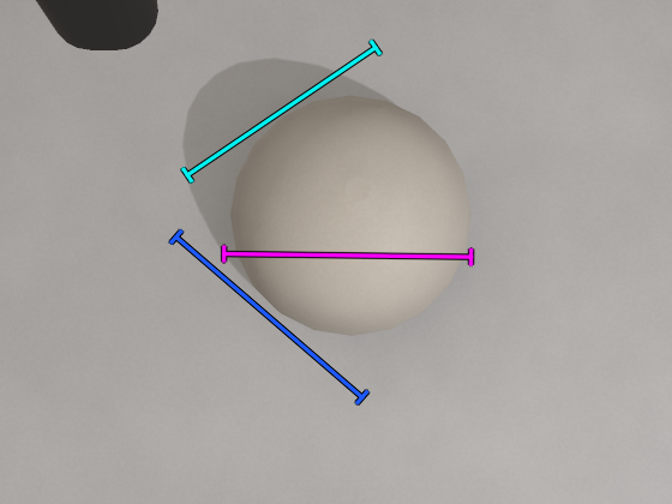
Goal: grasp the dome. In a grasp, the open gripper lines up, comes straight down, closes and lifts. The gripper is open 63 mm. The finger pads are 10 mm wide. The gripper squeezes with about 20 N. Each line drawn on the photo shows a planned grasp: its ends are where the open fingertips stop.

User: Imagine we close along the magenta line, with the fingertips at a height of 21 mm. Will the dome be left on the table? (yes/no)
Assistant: yes
